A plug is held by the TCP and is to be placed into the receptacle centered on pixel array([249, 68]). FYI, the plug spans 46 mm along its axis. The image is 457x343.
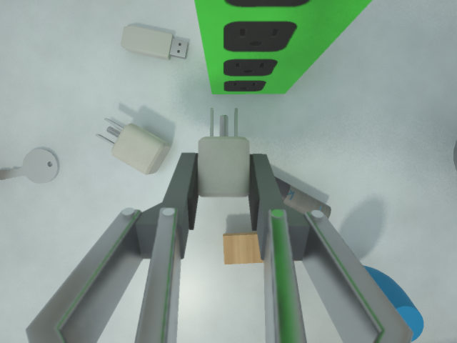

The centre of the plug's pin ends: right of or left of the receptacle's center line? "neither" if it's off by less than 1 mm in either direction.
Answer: left
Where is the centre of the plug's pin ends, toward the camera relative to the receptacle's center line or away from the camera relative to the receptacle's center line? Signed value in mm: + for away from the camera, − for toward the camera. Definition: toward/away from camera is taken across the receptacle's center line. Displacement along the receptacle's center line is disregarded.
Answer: -1.5
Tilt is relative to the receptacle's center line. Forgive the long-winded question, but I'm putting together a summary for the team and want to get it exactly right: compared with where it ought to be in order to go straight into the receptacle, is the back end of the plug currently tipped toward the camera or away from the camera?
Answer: Toward
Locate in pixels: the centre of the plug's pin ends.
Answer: [223, 112]
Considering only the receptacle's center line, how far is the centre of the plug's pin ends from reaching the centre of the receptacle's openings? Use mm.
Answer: 24.0 mm
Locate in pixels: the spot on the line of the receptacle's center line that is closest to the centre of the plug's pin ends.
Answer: [249, 112]
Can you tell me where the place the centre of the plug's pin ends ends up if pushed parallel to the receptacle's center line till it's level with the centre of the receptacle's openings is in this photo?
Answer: [223, 68]
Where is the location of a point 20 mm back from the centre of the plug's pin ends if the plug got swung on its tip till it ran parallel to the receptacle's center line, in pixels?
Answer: [224, 149]
